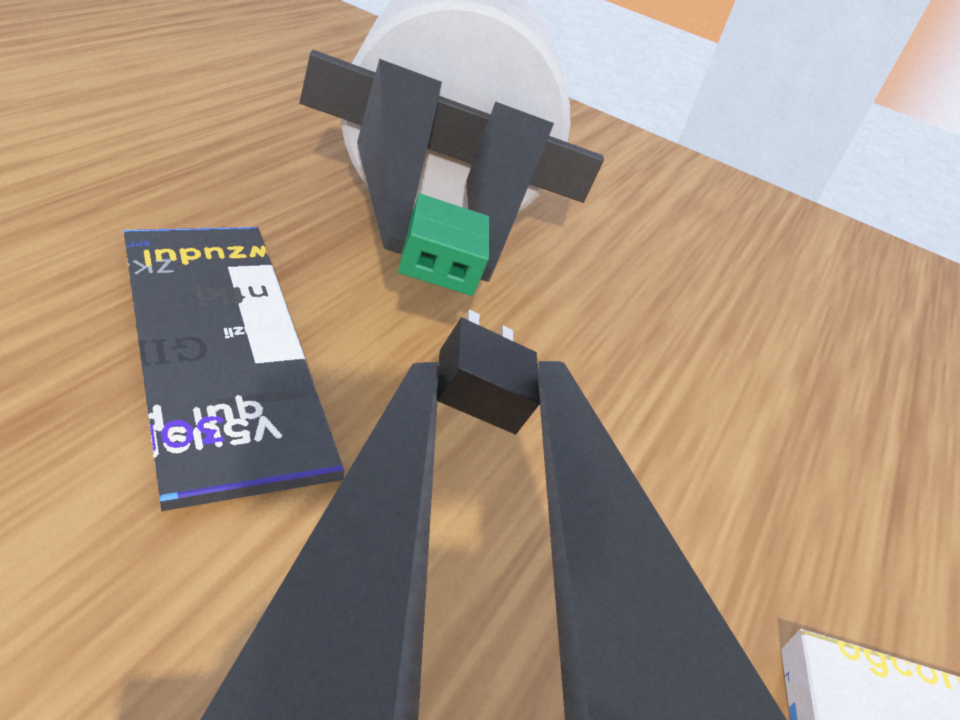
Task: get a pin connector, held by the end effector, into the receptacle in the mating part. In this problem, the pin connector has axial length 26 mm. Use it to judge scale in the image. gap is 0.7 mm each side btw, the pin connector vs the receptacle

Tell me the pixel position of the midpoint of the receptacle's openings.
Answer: (442, 266)
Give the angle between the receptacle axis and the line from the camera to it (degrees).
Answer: 29°
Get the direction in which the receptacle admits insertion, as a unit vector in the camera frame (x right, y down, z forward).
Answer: [0.01, -0.59, 0.81]
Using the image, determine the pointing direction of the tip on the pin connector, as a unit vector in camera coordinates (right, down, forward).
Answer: [0.01, -0.59, 0.81]
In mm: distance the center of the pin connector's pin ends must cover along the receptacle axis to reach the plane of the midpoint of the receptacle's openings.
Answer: 28 mm
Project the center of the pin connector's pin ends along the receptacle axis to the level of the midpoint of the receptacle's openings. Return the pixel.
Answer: (488, 260)
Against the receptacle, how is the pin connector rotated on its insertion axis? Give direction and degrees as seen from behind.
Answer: Clockwise 9°
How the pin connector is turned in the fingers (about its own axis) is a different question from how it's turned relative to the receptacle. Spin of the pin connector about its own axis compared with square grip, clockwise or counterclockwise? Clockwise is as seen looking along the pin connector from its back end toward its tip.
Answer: Clockwise
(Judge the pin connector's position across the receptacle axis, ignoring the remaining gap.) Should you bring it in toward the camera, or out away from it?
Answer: Out away from it
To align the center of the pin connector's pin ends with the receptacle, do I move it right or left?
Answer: Left
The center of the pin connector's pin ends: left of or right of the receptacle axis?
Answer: Right
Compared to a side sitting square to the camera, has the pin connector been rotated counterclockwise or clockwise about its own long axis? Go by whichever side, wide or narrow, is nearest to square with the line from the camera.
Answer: Clockwise
